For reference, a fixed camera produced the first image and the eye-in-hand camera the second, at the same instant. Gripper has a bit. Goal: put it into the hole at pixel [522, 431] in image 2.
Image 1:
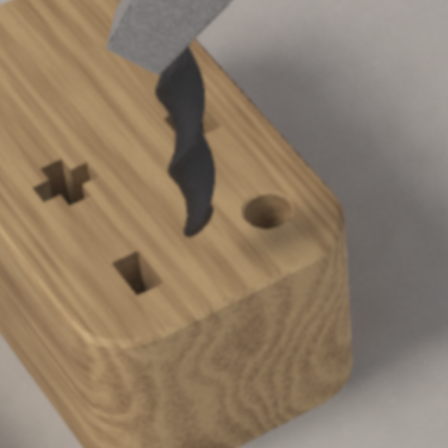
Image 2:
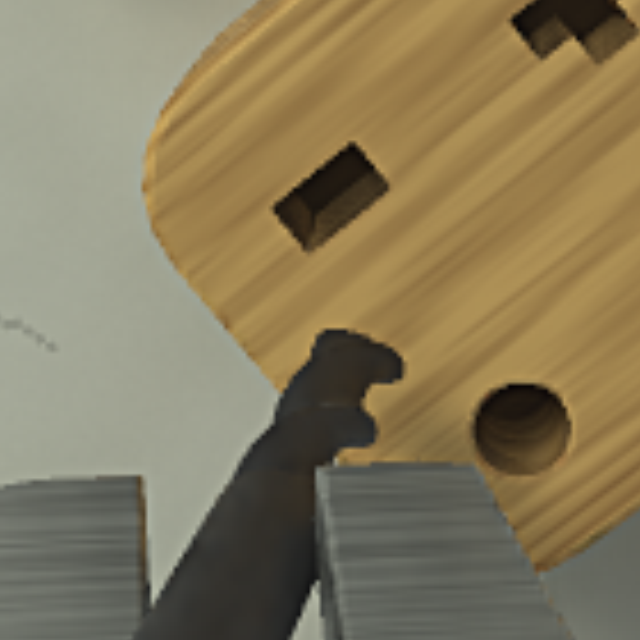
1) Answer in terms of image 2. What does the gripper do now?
Tilt the bit's back end 6° to the right, pivoting on its leading end. Move the bit 9.5 mm to the right and 6.0 mm toward the bottom of the picture. Then guide it straight in.
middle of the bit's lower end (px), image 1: x=198, y=220
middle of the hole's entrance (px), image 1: x=267, y=209
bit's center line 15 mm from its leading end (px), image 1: x=186, y=136
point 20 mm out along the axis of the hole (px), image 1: x=256, y=84
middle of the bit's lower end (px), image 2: x=360, y=356
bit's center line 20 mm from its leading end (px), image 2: x=310, y=452
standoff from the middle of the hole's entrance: 7.6 mm
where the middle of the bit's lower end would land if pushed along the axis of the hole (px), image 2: x=361, y=328
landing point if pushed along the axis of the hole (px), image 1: x=204, y=265
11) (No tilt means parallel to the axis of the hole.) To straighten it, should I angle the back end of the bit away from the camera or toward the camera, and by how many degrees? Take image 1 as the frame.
Away from the camera, 7 degrees
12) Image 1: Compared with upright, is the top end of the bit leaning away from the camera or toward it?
toward
